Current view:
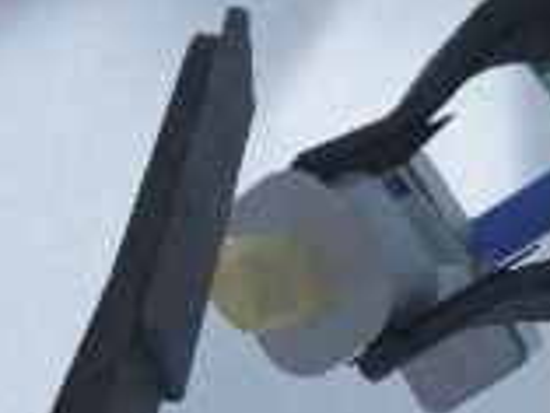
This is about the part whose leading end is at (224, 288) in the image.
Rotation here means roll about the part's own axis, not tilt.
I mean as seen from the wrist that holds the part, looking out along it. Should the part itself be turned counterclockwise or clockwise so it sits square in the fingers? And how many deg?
counterclockwise, 3°
